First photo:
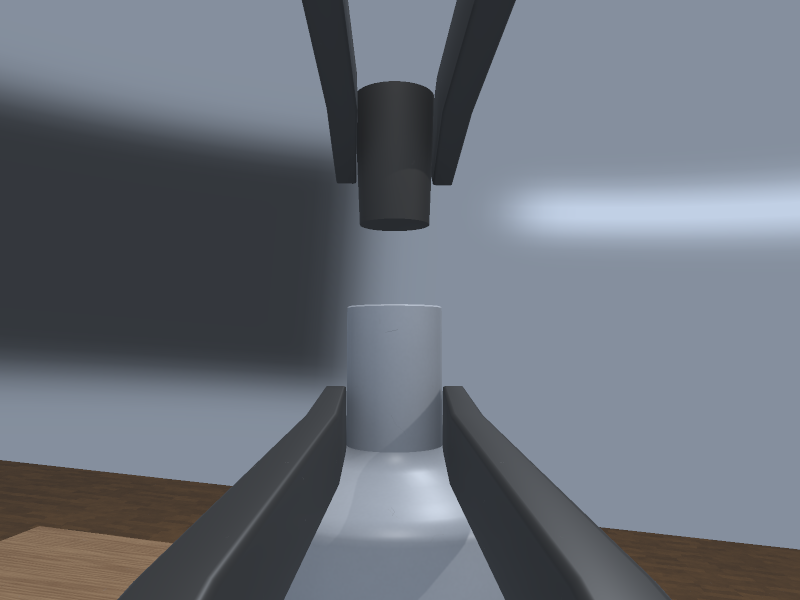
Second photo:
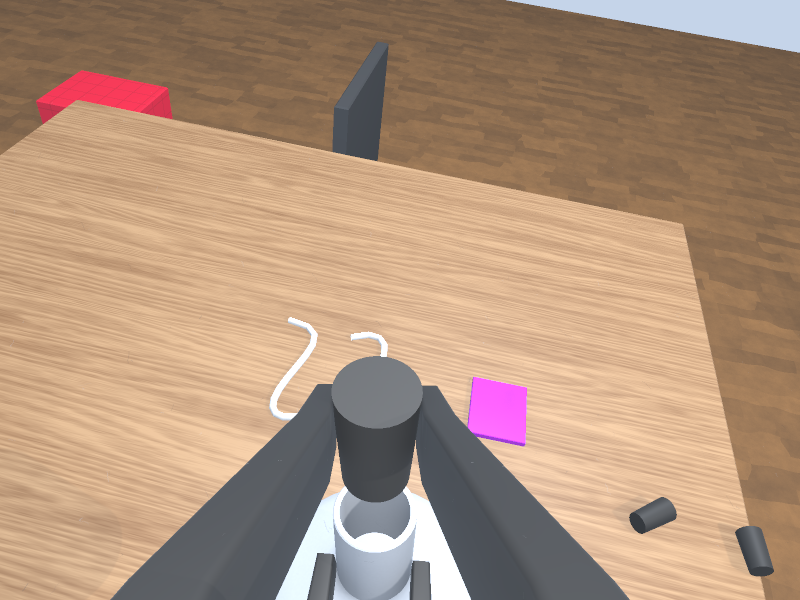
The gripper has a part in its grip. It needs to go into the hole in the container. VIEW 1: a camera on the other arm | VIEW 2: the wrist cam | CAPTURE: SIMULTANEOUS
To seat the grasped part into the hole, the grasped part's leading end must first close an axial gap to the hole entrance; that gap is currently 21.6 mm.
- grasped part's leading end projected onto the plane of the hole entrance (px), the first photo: (394, 306)
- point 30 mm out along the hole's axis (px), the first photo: (394, 193)
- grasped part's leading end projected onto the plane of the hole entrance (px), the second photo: (375, 511)
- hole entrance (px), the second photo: (375, 510)
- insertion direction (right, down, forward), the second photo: [-0.03, 0.73, 0.69]
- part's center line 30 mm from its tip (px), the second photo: (377, 402)
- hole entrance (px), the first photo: (394, 306)
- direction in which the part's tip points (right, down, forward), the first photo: [0.00, 1.00, -0.06]
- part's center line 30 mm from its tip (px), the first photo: (394, 113)
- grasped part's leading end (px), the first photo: (394, 225)
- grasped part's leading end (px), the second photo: (375, 471)
